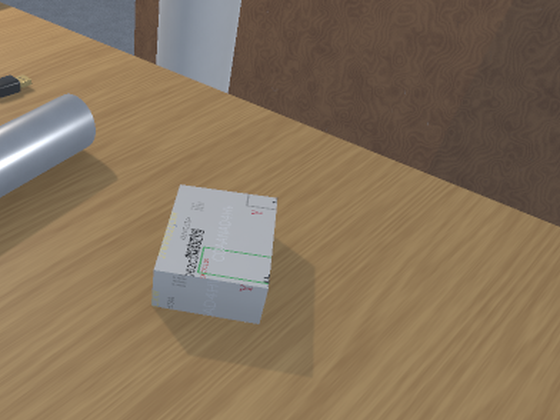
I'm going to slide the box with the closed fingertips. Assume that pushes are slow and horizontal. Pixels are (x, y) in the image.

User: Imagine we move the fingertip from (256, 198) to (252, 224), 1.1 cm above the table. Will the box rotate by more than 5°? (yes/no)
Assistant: yes

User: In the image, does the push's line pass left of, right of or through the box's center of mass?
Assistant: Right of it

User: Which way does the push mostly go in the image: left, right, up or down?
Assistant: down
